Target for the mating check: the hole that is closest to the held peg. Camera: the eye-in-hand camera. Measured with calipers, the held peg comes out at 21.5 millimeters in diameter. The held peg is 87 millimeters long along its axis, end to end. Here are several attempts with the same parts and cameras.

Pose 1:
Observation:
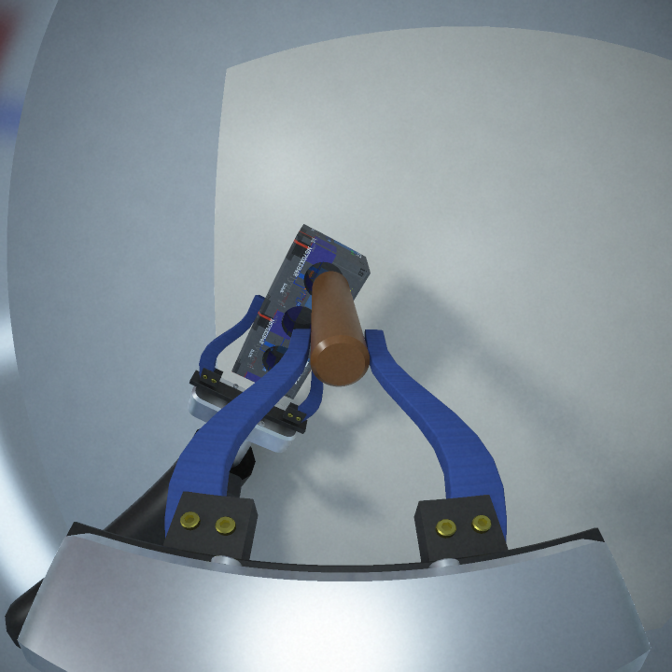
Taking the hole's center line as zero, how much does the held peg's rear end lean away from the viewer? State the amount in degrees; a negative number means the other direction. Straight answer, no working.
-2
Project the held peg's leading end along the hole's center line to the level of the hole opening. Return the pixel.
(331,281)
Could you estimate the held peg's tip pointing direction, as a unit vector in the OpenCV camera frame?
[-0.05, -0.44, 0.89]

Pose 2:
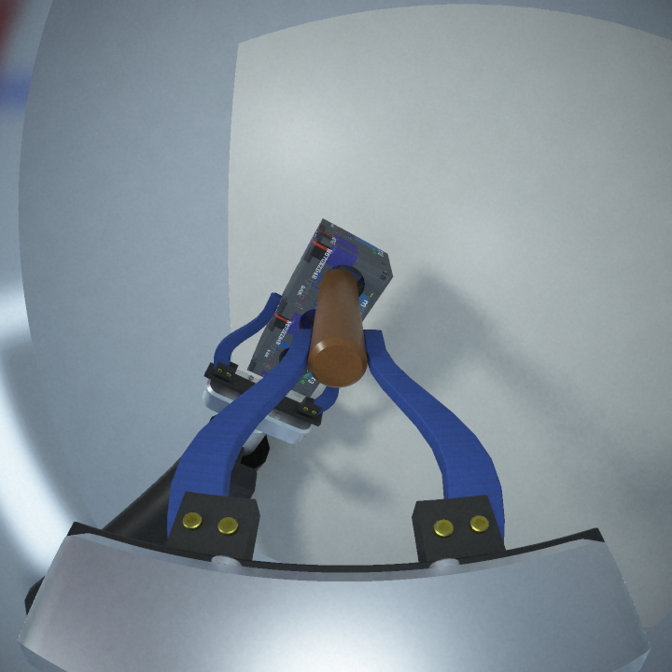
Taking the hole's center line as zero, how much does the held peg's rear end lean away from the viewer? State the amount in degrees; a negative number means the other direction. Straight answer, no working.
-6
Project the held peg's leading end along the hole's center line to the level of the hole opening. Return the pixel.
(338,284)
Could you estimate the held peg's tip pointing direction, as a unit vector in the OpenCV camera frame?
[0.01, -0.47, 0.88]
